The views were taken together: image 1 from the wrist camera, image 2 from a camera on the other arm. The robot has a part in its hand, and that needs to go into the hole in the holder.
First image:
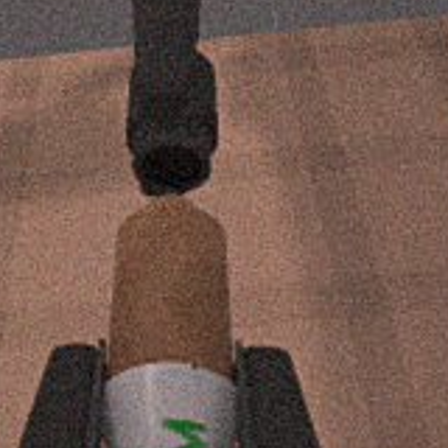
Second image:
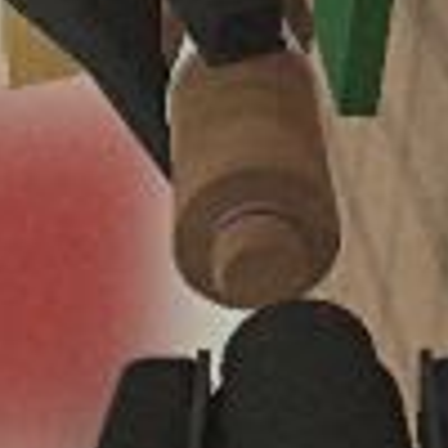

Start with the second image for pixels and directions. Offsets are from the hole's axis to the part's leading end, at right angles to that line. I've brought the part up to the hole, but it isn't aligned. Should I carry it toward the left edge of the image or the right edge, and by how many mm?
The right edge, 3 mm
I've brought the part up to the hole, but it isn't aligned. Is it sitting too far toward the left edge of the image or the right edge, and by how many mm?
The left edge, 3 mm
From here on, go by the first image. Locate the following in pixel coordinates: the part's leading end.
(171, 210)
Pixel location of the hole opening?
(171, 169)
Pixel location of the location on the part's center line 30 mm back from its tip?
(169, 391)
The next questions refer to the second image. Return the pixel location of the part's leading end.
(260, 278)
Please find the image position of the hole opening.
(297, 359)
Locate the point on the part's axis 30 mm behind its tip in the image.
(244, 109)
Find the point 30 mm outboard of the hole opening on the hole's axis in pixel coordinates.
(273, 164)
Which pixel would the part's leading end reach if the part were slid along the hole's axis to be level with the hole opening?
(268, 361)
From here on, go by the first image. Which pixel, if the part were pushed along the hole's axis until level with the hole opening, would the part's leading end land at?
(171, 158)
